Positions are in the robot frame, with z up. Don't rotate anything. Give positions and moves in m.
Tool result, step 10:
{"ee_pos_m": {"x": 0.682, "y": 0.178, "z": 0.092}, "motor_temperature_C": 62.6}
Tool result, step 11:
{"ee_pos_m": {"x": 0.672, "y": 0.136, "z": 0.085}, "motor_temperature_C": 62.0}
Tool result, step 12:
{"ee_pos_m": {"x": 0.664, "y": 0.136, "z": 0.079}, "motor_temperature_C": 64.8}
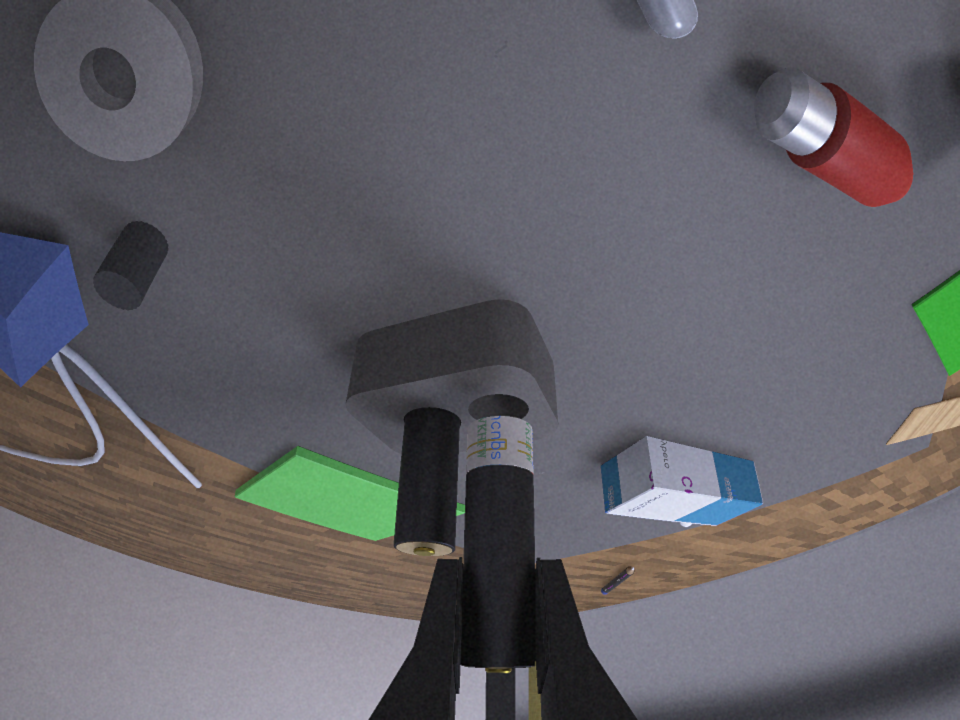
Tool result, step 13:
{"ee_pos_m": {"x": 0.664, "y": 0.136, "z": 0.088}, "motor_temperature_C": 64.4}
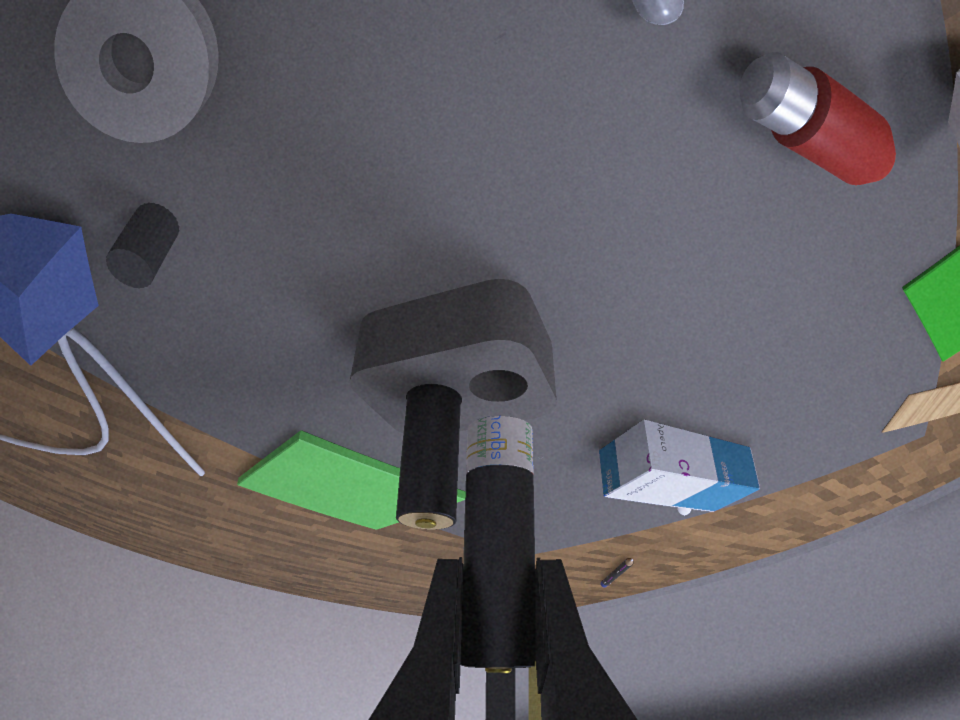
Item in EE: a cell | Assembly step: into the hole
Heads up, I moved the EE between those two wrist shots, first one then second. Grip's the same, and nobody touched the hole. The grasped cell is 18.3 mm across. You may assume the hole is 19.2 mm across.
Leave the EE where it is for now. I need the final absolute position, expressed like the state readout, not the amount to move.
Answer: {"x": 0.664, "y": 0.136, "z": 0.088}

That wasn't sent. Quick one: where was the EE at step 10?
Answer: {"x": 0.682, "y": 0.178, "z": 0.092}

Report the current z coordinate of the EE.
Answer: 0.088 m
